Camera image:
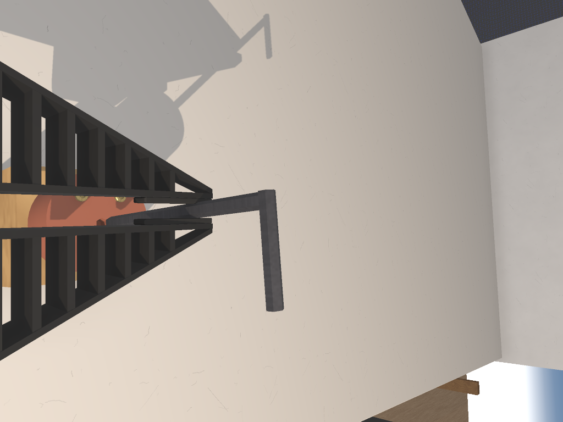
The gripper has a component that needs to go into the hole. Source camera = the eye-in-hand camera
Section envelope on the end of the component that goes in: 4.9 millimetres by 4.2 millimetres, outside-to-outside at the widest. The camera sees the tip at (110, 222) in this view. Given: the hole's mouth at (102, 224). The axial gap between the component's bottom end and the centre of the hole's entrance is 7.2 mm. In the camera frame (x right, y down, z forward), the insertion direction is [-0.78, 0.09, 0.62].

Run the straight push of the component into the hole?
Yes. It's lined up and straight, so guide it straight in.

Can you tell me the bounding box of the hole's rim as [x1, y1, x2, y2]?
[96, 218, 107, 230]

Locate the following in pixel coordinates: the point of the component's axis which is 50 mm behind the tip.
(191, 211)

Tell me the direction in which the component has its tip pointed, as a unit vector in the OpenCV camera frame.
[-0.78, 0.09, 0.62]

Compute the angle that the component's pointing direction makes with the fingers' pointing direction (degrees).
91 degrees

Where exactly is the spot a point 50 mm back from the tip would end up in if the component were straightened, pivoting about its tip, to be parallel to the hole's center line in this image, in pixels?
(191, 211)

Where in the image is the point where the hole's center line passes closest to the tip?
(111, 222)

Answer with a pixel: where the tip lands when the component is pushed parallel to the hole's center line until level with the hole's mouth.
(101, 224)
